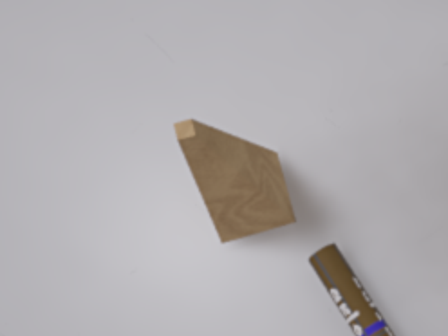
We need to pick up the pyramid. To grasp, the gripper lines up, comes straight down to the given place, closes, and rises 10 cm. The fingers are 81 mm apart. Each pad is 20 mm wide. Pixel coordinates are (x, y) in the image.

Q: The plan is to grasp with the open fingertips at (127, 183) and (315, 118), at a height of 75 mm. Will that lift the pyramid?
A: Yes
